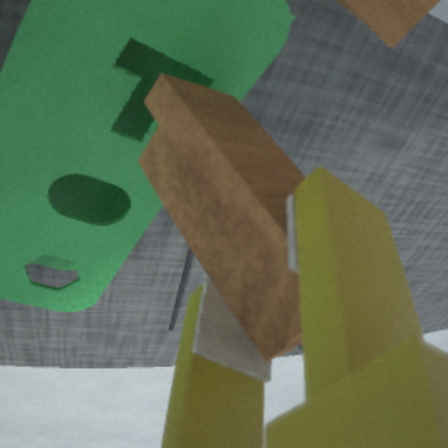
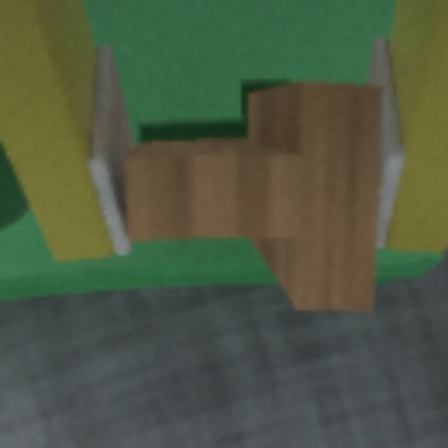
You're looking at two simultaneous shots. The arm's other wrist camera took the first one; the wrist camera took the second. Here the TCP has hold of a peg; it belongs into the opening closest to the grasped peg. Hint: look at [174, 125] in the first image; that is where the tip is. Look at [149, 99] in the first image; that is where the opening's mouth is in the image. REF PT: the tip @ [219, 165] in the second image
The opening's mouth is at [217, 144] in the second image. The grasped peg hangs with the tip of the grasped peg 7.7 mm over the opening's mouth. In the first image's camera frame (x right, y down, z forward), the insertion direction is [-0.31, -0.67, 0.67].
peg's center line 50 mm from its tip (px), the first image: [294, 289]
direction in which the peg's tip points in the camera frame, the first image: [-0.57, -0.70, 0.43]
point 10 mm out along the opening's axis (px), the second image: [217, 125]
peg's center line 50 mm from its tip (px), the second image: [247, 189]
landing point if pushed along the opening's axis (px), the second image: [218, 178]
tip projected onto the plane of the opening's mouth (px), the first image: [171, 109]

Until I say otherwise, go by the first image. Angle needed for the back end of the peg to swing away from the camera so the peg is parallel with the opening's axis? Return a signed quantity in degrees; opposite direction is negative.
-11

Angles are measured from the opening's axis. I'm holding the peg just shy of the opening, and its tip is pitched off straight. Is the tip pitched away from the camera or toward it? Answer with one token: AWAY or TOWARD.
TOWARD

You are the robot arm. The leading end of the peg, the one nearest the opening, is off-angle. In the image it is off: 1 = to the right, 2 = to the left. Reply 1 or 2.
2

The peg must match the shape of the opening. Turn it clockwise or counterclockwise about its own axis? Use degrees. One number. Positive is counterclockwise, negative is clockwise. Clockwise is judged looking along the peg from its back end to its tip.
0

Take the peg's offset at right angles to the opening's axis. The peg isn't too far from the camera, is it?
Yes, it is.

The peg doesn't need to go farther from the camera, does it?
No, it doesn't.

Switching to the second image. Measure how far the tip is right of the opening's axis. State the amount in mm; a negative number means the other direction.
+0.3
